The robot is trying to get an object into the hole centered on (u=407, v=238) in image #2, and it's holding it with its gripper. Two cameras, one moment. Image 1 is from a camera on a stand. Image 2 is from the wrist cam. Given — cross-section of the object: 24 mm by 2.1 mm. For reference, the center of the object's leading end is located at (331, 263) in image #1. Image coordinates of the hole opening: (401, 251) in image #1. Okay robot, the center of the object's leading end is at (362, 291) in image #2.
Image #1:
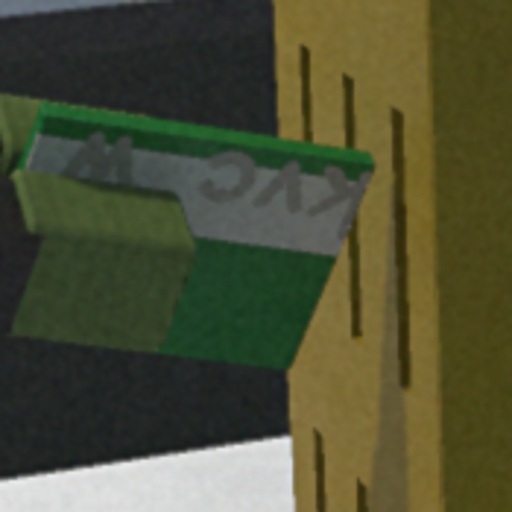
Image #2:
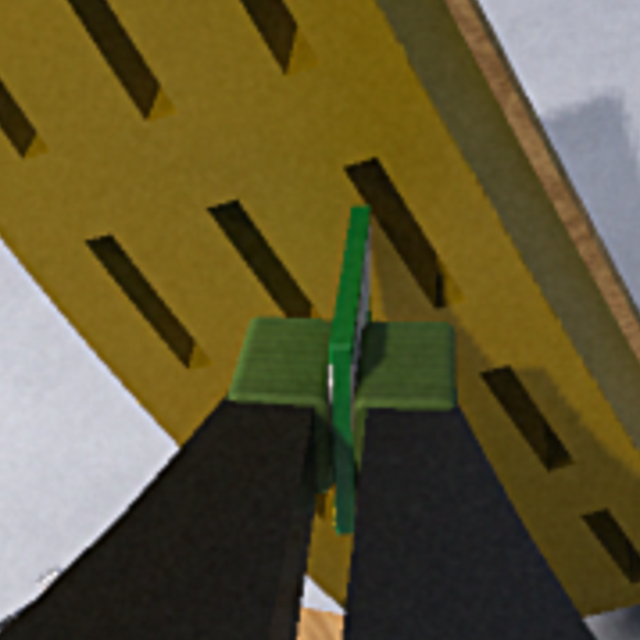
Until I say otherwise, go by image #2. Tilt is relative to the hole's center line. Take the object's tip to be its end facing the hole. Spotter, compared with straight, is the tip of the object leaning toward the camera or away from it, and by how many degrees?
Away from the camera, 16°

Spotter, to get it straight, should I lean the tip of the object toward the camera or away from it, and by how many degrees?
Toward the camera, 16°

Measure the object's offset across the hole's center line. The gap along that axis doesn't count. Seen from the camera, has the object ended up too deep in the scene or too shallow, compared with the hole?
Too deep

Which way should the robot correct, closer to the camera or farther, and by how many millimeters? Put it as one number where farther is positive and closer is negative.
-5.1 mm

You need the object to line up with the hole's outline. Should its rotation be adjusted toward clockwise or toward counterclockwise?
It should be adjusted toward counterclockwise.

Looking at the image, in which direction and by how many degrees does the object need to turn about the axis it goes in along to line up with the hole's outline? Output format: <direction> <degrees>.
counterclockwise 24

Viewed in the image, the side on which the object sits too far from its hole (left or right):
Left
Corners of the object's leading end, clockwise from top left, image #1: (371, 151), (377, 165), (291, 370), (286, 356)
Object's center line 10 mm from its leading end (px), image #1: (231, 249)
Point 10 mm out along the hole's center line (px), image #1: (293, 261)
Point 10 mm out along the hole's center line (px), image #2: (404, 295)
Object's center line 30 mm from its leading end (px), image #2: (344, 435)
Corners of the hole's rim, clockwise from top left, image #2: (342, 167), (376, 156), (467, 300), (435, 310)
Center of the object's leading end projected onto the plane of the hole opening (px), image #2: (364, 264)
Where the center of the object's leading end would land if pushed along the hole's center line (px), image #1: (383, 258)

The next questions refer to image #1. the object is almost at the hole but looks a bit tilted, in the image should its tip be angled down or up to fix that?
its tip should be angled up.

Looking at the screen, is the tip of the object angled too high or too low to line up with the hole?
Too low
